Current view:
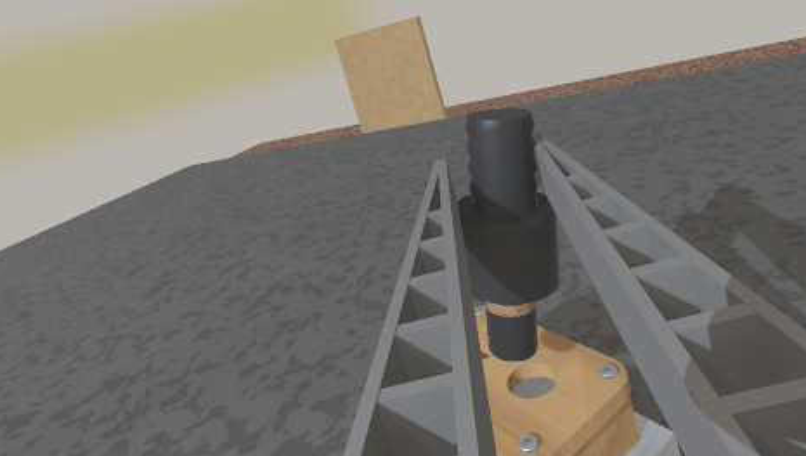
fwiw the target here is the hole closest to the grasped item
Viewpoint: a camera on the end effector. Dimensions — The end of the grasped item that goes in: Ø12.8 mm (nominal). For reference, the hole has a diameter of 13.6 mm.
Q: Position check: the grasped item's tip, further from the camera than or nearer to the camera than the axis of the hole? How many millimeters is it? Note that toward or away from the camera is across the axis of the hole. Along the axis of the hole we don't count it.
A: Nearer, 1.8 mm
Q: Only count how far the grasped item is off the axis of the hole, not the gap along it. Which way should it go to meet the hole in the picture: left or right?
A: Right
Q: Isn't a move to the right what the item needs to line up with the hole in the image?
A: Yes
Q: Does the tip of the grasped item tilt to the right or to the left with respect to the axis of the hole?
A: Left
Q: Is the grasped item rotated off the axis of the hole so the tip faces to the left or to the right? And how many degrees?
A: Left, 11 degrees
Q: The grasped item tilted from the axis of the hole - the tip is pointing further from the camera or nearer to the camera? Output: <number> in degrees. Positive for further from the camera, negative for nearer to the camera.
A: 0
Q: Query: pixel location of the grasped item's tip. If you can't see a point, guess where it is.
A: (513, 347)
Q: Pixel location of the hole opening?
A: (531, 380)
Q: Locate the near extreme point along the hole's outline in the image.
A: (536, 397)
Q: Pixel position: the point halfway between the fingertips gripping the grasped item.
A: (492, 170)
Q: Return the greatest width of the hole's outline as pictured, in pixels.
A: 51 px
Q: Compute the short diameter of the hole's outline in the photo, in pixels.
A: 35 px
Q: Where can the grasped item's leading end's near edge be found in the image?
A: (516, 361)
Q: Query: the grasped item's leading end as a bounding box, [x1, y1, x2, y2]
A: [489, 334, 536, 361]
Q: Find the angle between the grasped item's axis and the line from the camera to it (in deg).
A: 57 degrees
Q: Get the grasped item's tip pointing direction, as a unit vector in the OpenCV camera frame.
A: [0.08, 0.98, 0.16]
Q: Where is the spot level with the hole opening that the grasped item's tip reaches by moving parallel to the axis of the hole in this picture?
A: (523, 386)
